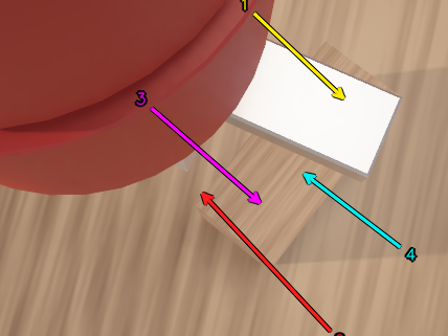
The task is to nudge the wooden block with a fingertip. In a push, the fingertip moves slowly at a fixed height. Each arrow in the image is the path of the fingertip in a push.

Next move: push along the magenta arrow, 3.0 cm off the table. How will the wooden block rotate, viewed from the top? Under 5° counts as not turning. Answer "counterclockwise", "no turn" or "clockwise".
counterclockwise
